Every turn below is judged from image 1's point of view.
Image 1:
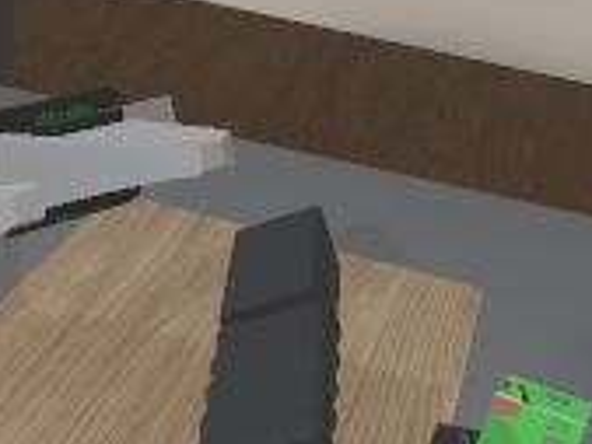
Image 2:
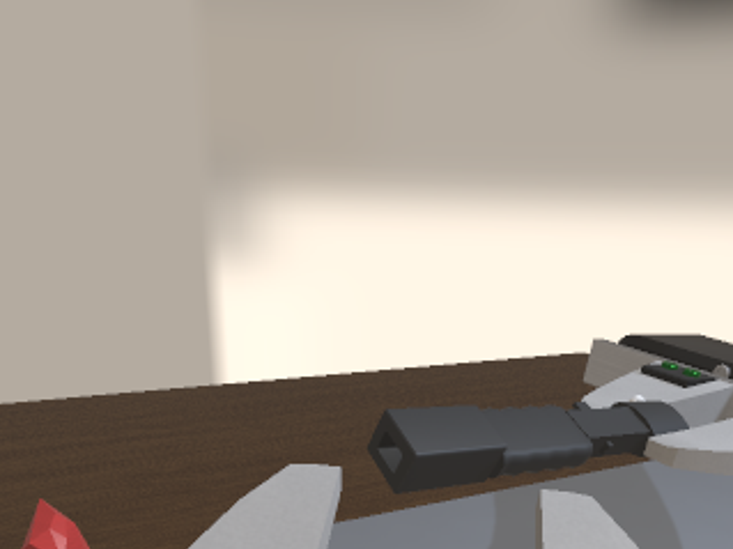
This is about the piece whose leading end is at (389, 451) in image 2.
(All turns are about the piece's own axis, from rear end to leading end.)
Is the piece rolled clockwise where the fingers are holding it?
no
